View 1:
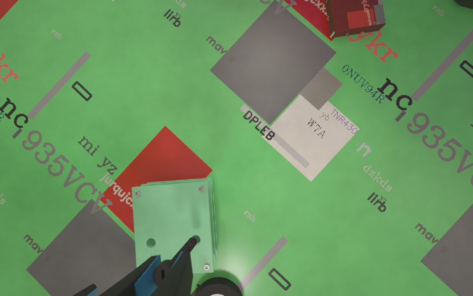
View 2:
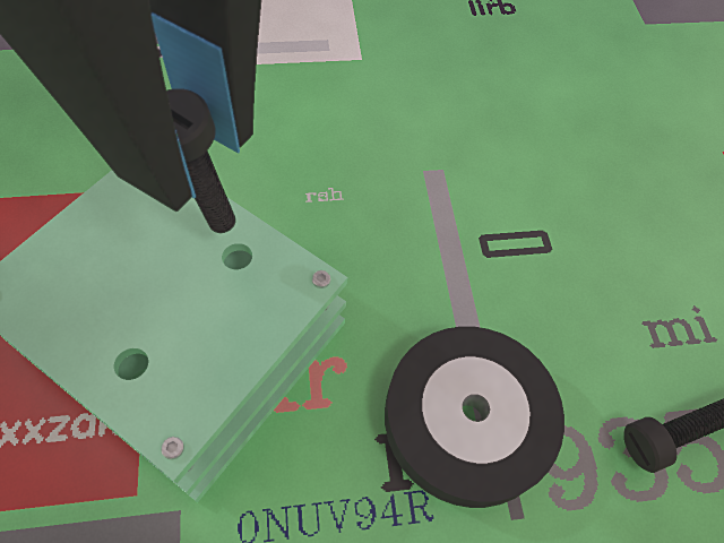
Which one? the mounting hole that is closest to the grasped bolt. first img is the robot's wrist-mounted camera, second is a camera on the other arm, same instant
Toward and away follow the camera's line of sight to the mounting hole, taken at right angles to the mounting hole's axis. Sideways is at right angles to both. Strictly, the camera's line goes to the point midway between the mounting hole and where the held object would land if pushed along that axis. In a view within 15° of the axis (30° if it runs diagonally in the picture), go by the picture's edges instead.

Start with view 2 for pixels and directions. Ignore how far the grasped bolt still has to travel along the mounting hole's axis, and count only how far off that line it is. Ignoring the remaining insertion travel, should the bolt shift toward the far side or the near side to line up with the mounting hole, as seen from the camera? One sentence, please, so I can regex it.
It should shift toward the near side.
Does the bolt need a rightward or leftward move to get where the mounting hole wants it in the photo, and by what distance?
Rightward, 1.7 mm
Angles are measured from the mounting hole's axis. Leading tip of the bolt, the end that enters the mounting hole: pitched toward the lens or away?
Away
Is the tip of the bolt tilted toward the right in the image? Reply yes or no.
yes
